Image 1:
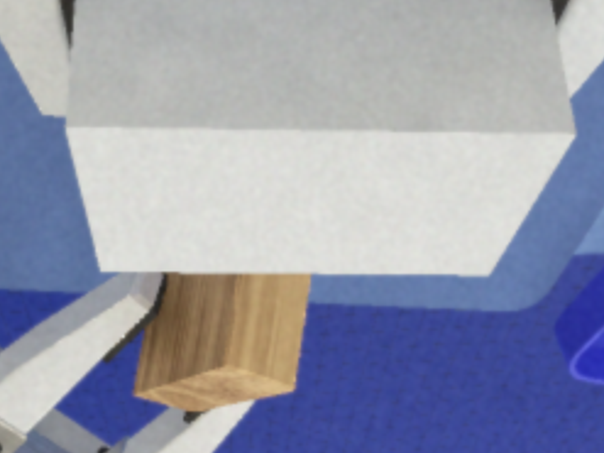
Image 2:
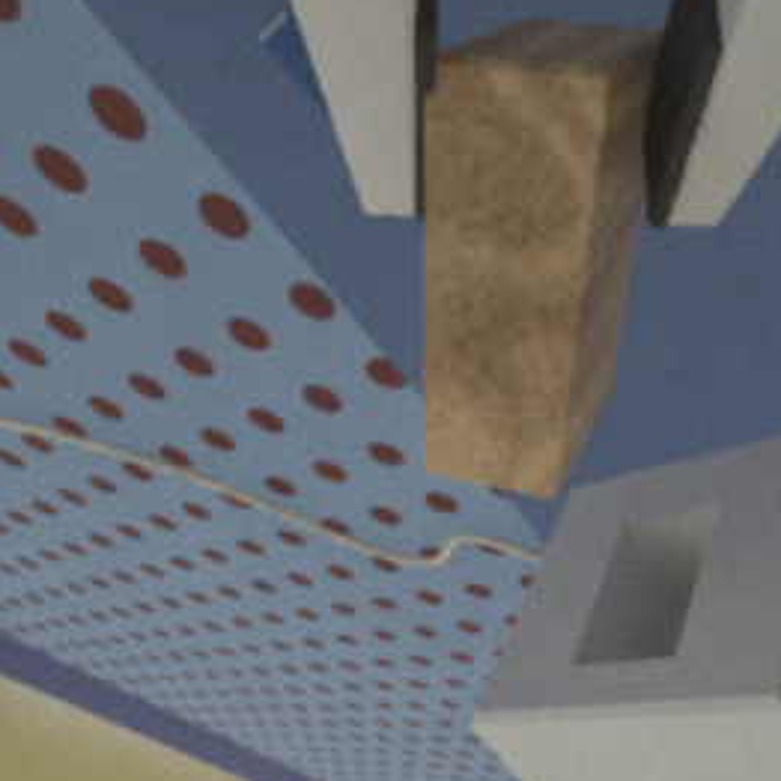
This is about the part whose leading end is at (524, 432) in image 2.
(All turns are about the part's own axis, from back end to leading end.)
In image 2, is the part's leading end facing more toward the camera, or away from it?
away
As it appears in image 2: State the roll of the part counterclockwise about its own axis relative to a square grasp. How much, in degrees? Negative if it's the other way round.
-20.0
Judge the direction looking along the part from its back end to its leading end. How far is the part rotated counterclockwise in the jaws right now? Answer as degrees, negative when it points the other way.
-20.0
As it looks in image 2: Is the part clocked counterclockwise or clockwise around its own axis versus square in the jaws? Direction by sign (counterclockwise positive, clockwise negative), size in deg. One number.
-20.0
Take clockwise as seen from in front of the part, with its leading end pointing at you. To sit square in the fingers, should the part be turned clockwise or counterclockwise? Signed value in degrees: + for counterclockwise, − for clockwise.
-20.0
